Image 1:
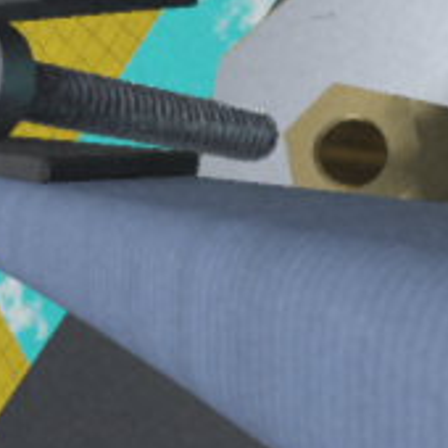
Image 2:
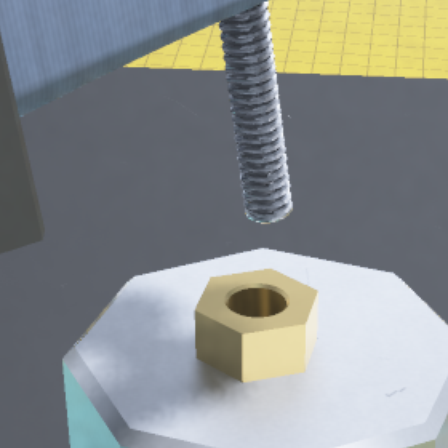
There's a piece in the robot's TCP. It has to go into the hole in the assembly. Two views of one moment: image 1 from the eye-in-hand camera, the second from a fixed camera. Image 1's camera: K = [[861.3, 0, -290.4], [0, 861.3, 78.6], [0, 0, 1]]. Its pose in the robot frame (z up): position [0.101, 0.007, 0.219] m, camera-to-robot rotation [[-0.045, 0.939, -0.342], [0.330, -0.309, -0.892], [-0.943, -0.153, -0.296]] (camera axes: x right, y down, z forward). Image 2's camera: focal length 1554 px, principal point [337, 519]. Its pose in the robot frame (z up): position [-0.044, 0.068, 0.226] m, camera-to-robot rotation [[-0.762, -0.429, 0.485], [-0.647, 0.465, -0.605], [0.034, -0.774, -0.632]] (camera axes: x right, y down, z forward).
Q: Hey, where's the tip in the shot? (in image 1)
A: [252, 136]

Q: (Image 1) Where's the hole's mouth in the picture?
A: [348, 151]

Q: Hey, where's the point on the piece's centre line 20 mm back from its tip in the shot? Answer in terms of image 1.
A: [127, 111]

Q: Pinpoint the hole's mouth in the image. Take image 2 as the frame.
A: [257, 300]

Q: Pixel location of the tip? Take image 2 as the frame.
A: [268, 211]

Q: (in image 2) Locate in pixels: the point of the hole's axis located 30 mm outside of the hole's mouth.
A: [257, 75]

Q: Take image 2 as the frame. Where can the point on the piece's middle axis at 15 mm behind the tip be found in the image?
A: [254, 100]

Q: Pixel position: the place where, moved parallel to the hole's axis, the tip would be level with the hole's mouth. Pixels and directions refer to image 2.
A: [268, 297]

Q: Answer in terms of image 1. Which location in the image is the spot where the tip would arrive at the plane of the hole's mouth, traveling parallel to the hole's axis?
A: [334, 150]

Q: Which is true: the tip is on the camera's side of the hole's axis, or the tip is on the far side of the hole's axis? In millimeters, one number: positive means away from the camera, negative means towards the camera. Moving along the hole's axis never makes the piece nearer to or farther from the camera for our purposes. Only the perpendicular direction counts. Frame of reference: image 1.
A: 2

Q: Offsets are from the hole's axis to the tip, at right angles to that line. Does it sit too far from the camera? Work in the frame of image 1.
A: Yes.

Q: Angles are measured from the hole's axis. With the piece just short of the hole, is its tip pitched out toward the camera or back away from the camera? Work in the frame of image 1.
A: Back away from the camera

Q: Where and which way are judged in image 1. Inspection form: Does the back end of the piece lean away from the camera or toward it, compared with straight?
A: The back end leans 8° toward the camera.
